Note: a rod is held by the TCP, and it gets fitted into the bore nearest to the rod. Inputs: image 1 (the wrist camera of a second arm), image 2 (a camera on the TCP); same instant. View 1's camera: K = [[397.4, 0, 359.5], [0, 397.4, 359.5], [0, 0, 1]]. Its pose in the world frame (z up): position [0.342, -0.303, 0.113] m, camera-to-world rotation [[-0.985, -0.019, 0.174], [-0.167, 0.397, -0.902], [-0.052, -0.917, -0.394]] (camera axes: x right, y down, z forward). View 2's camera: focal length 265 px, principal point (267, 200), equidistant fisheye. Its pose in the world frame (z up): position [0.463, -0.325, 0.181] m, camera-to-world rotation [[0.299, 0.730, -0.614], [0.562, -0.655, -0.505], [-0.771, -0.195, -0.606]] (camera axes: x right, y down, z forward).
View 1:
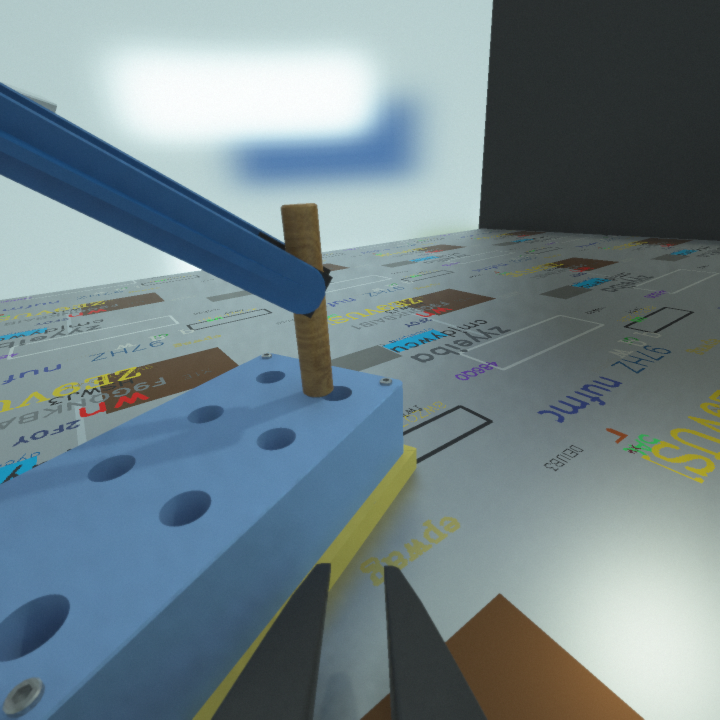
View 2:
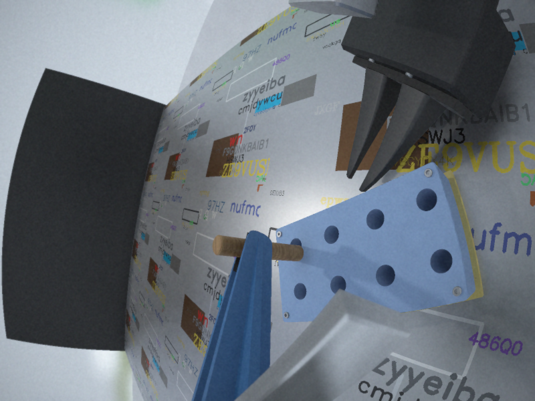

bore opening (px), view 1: (336, 393)
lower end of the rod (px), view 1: (318, 391)
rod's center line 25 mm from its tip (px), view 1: (311, 327)
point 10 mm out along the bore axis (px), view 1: (334, 368)
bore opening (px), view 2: (295, 246)
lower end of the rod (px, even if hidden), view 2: (298, 253)
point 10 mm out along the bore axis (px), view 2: (285, 245)
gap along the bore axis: 0.1 cm
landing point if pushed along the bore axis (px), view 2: (299, 253)
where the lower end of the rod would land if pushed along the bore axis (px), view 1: (318, 393)
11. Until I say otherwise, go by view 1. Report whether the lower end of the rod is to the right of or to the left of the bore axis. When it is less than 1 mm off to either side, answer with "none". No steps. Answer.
left
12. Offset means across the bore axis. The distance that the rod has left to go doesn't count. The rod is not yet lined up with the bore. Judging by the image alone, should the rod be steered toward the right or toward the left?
Toward the right
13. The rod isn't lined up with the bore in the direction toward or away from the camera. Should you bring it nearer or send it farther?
Nearer
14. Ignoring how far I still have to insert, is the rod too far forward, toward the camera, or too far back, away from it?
It's too far back.
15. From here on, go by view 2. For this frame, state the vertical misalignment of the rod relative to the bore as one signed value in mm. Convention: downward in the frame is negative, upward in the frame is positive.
-5 mm
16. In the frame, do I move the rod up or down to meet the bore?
up
